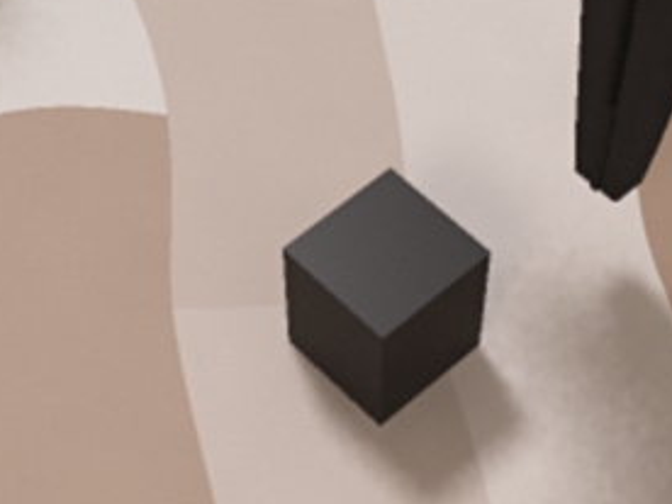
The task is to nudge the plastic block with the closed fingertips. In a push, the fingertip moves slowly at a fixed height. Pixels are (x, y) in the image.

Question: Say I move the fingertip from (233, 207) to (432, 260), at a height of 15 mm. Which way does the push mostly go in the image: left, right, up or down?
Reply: right

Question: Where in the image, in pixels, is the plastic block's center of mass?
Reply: (385, 298)

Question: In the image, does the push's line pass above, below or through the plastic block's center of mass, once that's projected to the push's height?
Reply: Above it

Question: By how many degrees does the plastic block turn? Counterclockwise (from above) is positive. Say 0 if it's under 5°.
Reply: -46
